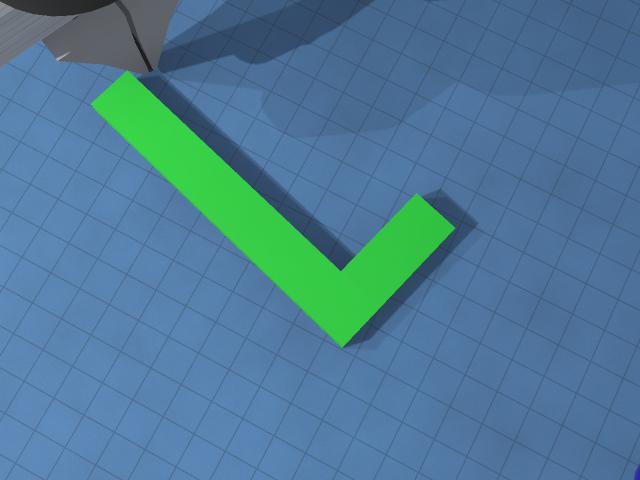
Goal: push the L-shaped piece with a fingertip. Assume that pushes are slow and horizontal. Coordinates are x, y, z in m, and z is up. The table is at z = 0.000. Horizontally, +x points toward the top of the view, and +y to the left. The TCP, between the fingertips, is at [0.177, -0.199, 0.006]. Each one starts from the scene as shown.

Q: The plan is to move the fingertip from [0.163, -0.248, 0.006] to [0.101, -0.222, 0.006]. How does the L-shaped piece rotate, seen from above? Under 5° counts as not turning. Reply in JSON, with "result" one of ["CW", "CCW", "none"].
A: {"result": "CCW"}

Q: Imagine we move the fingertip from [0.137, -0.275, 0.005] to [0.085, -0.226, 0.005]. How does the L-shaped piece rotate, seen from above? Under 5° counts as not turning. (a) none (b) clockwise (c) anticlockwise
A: c

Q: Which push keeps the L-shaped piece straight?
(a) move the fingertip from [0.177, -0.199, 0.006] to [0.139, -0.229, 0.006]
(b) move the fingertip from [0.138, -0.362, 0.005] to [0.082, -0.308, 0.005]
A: (a)

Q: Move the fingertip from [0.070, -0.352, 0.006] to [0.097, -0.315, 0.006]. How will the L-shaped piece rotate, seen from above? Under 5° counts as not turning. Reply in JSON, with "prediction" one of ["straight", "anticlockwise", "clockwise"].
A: {"prediction": "anticlockwise"}

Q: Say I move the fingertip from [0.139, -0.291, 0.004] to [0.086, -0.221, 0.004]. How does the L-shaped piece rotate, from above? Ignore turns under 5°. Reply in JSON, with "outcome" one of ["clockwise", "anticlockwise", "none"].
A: {"outcome": "anticlockwise"}

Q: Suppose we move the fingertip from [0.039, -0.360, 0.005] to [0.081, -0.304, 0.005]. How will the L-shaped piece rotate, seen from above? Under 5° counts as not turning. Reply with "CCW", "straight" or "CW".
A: straight

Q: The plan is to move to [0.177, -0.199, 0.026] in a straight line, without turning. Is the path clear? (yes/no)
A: yes

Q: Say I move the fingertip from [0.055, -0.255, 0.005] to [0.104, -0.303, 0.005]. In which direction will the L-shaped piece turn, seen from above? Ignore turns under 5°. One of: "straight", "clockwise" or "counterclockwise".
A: counterclockwise

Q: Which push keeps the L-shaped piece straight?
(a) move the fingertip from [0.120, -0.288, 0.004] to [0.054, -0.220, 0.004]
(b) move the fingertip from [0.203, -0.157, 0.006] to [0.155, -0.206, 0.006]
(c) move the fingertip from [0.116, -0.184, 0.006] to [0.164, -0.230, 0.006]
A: (b)
